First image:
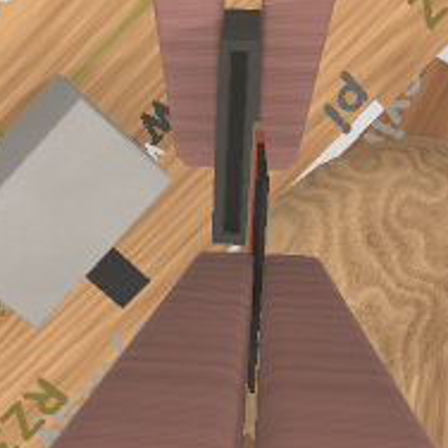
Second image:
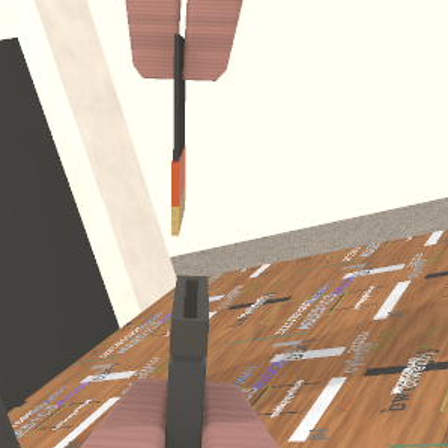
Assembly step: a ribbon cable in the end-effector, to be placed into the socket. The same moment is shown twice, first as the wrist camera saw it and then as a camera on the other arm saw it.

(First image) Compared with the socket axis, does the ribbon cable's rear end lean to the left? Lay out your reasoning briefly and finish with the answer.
Leading end at (252, 214)
20 mm back along its center line: (257, 270)
If it were straight, that would be at (249, 276)
The difference has a component of 6.7 px to the right
At about 9.3 px/mm, that's 6.7 / 9.3 = 0.7 mm
Its rear end leans asin(0.7 / 20) = 2° that way, so its leading end points to the left
=> no

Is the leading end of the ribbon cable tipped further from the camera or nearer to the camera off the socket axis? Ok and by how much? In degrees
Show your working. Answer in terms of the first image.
Leading end at (252, 214)
20 mm back along its center line: (257, 270)
If it were straight, that would be at (249, 276)
The difference has a component of 6.3 px nearer to the camera
At about 8.59 px/mm, that's 6.3 / 8.59 = 0.7 mm
Its rear end leans asin(0.7 / 20) = 2° that way, so its leading end points further from the camera
=> further, 2°

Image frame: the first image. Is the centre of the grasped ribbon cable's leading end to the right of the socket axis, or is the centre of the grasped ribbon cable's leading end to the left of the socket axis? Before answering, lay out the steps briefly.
Leading end at (252, 214), socket at (235, 145)
Gap along the axis ≈ 10.4 mm
Pushed straight in, it lands at (253, 188)
Its miss has a component of 20.5 px to the right
Scale that way ≈ 7.67 px/mm
Offset = 20.5 / 7.67 = 2.7 mm
=> right

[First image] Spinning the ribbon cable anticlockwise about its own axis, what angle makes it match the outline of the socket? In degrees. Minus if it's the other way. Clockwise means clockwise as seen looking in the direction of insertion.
1

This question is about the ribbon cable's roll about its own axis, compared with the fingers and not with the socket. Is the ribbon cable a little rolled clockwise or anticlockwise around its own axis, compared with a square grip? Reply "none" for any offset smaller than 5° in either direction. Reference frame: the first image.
none

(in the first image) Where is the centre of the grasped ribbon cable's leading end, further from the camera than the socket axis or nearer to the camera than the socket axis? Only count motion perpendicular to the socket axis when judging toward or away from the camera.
further

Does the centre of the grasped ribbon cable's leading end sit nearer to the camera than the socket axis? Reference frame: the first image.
no
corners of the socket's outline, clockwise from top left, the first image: (231, 52), (247, 53), (239, 234), (223, 233)
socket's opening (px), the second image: (191, 295)
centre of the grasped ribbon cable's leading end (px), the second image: (178, 220)
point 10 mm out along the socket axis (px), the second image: (195, 229)
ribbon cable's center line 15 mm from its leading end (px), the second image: (179, 117)
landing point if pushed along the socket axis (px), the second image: (175, 286)

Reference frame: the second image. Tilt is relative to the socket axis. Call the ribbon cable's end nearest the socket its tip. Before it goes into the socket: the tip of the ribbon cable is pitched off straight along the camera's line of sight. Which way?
Away from the lens

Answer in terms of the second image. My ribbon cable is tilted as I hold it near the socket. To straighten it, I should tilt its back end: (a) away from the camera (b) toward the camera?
a

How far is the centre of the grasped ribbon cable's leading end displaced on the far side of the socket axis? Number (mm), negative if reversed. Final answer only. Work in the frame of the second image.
5.7
